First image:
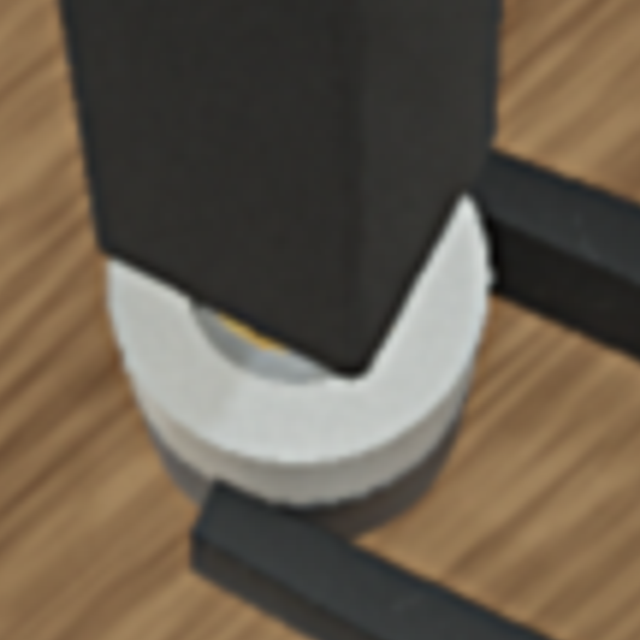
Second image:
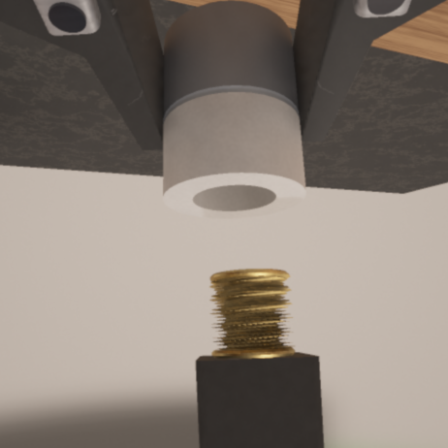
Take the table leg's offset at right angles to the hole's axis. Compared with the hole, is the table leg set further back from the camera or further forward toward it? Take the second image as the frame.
Further forward

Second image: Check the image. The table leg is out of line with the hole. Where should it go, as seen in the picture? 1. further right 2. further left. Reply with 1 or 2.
2

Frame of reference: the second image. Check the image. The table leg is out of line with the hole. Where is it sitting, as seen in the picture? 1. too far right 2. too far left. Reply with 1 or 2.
1

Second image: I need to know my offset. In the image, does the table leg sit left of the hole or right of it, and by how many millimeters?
Right of it, 2 mm
